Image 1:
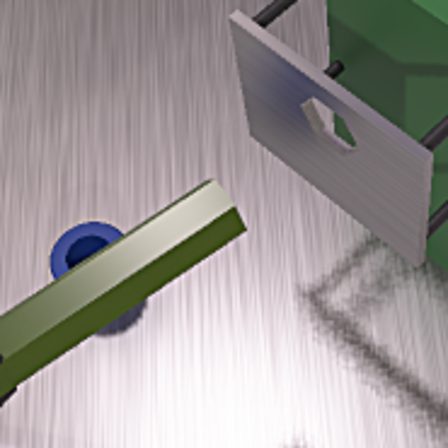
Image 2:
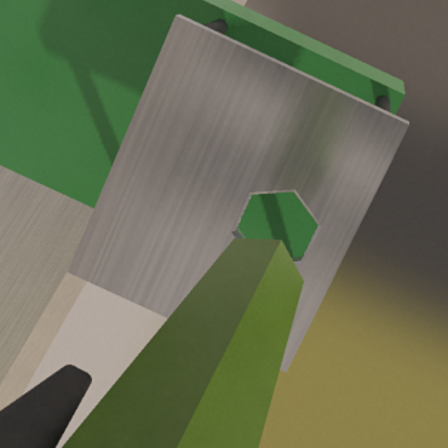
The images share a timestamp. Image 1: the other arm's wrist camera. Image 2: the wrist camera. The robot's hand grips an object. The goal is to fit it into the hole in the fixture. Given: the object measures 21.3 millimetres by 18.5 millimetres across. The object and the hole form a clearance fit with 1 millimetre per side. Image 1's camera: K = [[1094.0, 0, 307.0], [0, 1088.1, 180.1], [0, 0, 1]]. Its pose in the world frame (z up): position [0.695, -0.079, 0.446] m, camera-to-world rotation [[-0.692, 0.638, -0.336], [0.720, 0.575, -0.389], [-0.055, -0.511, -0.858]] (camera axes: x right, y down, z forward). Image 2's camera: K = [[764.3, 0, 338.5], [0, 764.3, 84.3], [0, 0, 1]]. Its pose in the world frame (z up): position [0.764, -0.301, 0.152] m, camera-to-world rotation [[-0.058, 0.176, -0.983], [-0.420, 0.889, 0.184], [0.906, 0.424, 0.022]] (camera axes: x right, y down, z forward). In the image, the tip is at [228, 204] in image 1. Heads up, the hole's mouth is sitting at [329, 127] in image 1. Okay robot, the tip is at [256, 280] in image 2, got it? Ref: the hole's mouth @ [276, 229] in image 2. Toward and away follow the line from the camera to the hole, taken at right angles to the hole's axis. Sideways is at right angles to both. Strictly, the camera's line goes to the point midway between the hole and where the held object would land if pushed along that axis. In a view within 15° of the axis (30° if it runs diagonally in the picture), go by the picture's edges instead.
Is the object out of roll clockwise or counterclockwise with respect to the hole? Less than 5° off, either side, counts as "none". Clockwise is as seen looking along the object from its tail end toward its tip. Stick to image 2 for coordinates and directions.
clockwise

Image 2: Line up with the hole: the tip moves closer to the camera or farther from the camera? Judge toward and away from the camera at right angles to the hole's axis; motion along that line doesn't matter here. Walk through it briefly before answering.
Image 2: tip at [256, 280], hole at [276, 229]
Image 1: tip at [228, 204], hole at [329, 127]
Let g be the gap along the axis, d the offset away from image 2's camera, and s the offset to the right in image 2
s ≈ 0.1 mm
In image 2 it looks 12.0 mm out along the axis: 0.38 g + 0.93 d = 12.0
In image 1 it looks 38.8 mm out along the axis: 0.92 g - 0.19 d - 0.33 s = 38.8
Solving: g = 41.4 mm, d = -4.0 mm
Answer: farther

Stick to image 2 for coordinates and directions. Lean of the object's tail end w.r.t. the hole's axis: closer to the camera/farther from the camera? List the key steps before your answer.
Tip at [256, 280]
50 mm back along its center line: [216, 357]
If it were straight, that would be at [205, 412]
The difference has a component of 51.7 px closer to the camera
At about 5.64 px/mm, that's 51.7 / 5.64 = 9.2 mm
Its tail end leans asin(9.2 / 50) = 11° that way, so its tip points farther from the camera
Answer: closer
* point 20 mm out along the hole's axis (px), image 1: [285, 167]
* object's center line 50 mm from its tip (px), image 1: [88, 297]
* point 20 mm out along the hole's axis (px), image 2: [265, 257]
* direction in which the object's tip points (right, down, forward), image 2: [0.02, 0.01, 1.00]
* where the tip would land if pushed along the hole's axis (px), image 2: [281, 216]
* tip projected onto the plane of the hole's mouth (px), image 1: [320, 121]
